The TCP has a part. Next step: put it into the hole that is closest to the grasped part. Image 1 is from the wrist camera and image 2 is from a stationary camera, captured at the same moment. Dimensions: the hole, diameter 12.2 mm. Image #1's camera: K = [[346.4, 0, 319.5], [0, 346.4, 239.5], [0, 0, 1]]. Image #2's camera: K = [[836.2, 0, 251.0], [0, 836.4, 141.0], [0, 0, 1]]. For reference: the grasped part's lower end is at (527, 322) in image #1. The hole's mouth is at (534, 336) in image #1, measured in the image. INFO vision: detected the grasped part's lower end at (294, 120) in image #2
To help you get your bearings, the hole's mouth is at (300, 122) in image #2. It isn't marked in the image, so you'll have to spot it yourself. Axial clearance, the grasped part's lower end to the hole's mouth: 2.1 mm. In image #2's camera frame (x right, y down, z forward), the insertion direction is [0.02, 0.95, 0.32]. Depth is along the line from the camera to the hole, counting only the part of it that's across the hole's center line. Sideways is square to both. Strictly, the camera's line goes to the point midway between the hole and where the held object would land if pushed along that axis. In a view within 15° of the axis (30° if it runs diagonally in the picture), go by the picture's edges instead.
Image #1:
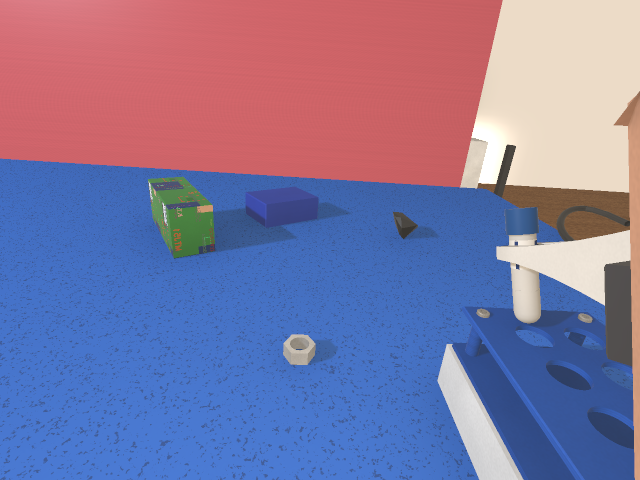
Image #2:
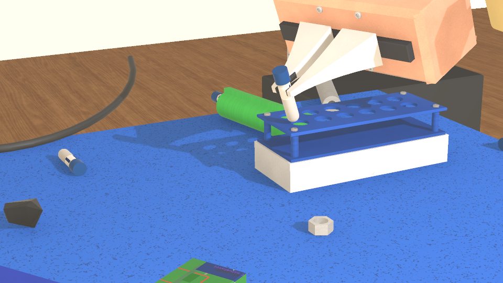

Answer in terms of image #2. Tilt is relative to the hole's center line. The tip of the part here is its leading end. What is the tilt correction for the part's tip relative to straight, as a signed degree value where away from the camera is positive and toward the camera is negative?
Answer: -18°
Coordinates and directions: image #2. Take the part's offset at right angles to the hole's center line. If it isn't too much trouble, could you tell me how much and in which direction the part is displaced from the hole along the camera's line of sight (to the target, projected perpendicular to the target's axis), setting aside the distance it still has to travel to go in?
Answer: 2.5 mm toward the camera
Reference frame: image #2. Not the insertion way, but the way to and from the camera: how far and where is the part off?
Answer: 2.5 mm too close to the camera
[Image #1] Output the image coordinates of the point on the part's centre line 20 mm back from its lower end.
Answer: (524, 267)
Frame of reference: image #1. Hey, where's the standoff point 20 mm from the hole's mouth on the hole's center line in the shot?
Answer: (553, 286)
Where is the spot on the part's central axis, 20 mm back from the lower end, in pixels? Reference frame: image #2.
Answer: (287, 96)
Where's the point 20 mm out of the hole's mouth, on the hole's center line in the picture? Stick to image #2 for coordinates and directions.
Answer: (300, 93)
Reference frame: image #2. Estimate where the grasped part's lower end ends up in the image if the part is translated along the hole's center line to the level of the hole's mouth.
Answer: (294, 123)
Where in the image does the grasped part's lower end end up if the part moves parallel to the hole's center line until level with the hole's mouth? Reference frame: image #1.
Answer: (526, 327)
